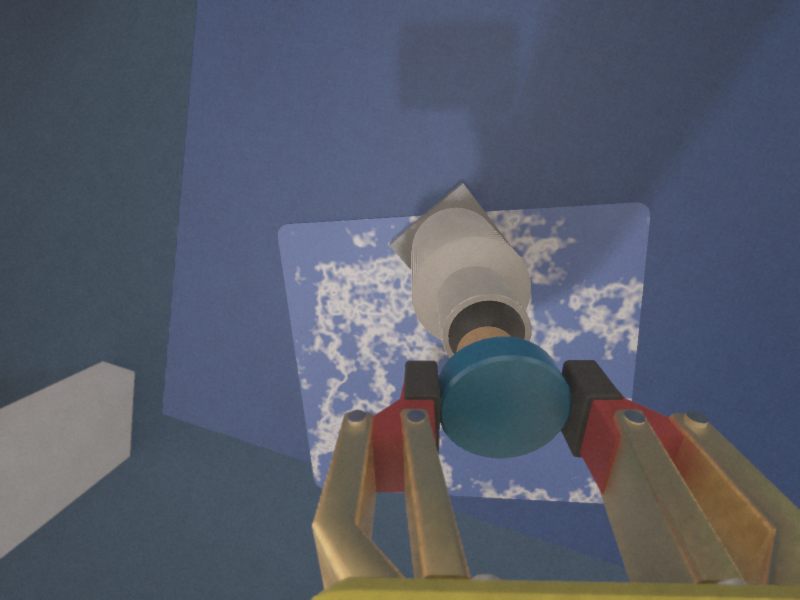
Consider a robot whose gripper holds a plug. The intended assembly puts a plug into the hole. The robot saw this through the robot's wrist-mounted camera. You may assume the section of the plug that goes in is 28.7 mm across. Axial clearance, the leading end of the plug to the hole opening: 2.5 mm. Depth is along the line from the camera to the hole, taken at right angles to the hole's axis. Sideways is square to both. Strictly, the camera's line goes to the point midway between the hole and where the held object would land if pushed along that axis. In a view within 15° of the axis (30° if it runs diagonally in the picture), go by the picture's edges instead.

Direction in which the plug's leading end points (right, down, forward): [0.03, -0.42, 0.91]
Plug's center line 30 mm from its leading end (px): [502, 405]
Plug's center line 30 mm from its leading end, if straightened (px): [503, 402]
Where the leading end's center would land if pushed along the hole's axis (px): [484, 348]
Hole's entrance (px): [486, 335]
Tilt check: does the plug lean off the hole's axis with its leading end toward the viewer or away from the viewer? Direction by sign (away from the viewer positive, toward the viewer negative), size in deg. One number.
-1.8
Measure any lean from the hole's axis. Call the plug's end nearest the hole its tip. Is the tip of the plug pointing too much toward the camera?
Yes
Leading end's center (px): [485, 351]
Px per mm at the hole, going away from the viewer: 2.3
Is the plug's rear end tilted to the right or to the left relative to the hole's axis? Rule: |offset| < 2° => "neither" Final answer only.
neither
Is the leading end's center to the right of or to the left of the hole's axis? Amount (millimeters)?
Left, 2.4 mm
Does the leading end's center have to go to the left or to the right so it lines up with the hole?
Right
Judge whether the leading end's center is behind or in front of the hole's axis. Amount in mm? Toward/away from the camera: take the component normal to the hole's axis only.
Behind, 5.2 mm
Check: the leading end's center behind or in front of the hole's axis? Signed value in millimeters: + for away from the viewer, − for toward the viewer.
5.2
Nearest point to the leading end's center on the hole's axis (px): [487, 338]
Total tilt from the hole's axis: 2.1°
